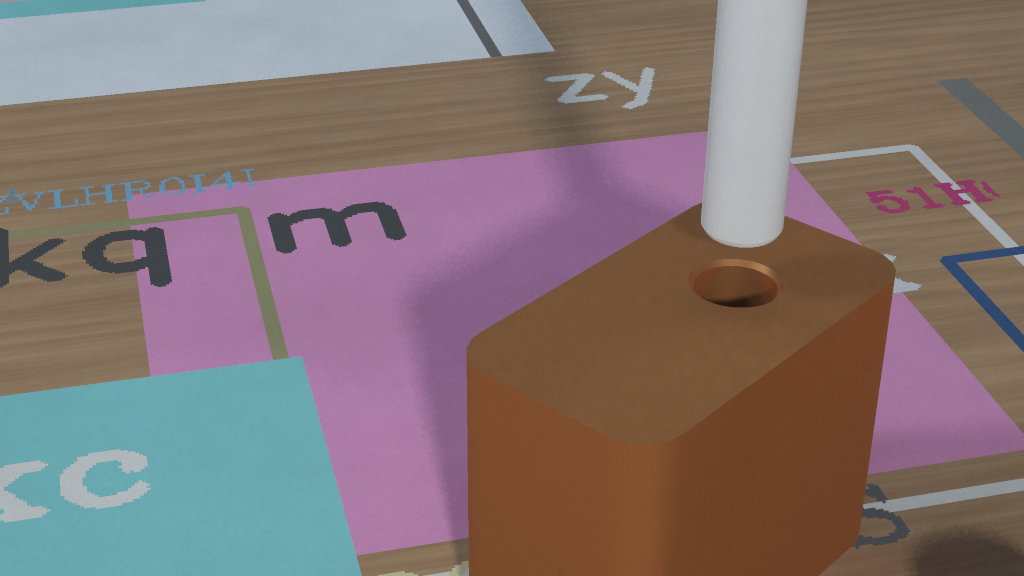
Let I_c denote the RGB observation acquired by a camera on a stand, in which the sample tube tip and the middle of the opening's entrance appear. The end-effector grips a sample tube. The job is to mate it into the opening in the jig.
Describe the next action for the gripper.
Shift the sample tube 1 mm towards the camera. Then slide it straight in.
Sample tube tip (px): (741, 229)
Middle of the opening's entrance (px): (735, 282)
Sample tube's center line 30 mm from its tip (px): (758, 41)
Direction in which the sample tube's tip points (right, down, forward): [-0.01, 0.85, 0.52]
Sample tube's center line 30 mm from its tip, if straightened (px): (757, 40)
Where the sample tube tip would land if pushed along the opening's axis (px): (737, 280)
